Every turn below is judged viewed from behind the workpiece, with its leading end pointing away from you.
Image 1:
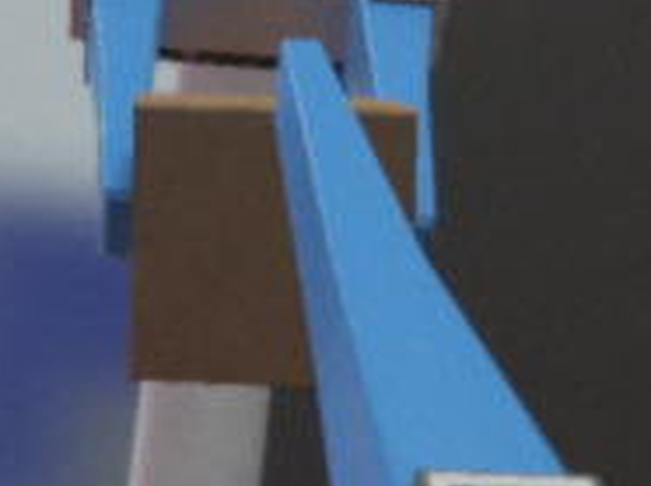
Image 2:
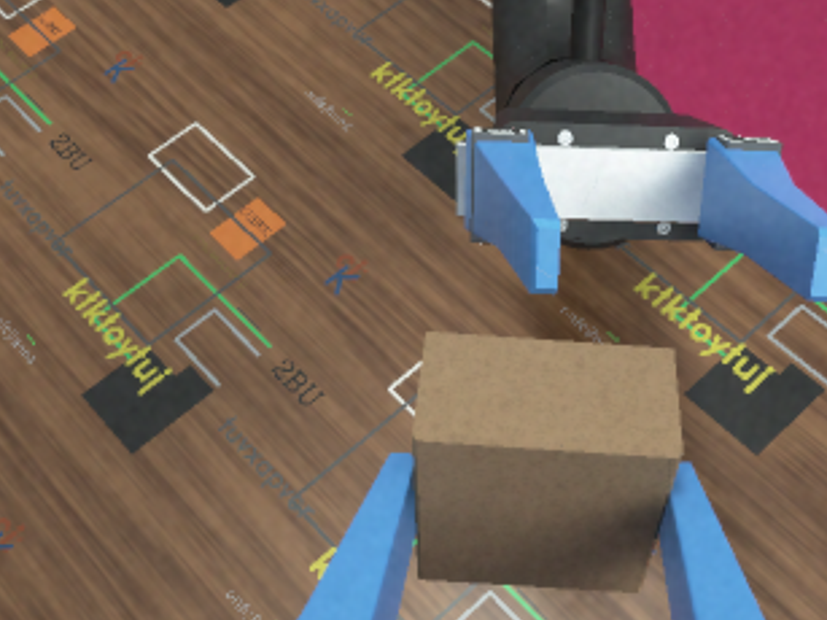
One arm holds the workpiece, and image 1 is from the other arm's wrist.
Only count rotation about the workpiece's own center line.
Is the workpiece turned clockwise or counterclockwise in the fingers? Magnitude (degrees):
3 degrees clockwise
